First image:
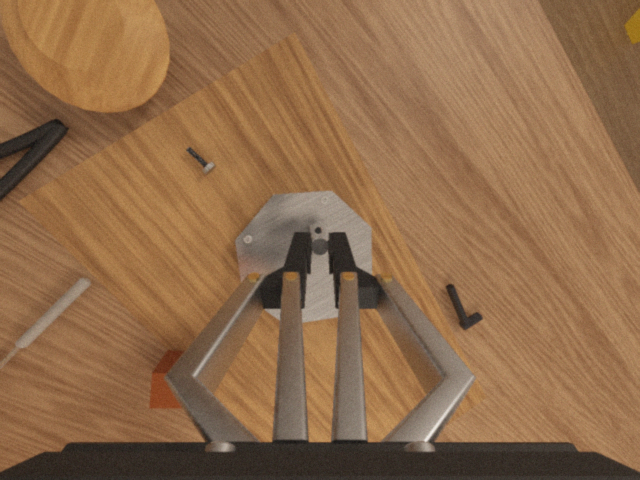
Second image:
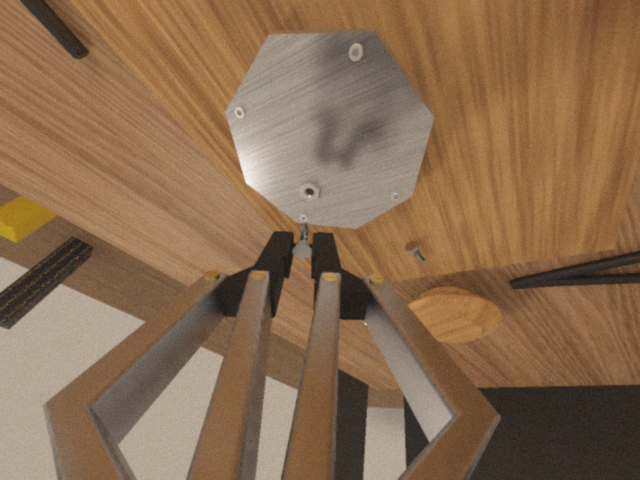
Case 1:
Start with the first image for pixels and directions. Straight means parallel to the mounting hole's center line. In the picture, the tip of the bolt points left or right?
right
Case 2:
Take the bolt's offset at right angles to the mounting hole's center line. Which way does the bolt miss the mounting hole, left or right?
left
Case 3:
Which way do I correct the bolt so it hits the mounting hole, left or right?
right
